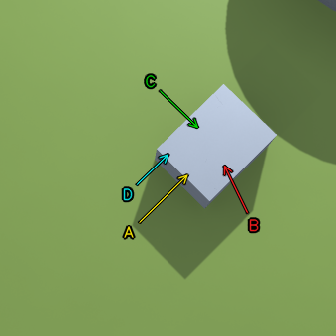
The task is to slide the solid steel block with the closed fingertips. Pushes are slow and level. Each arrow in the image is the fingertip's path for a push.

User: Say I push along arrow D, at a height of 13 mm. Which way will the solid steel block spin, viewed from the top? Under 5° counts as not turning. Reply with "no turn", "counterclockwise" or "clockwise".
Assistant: clockwise
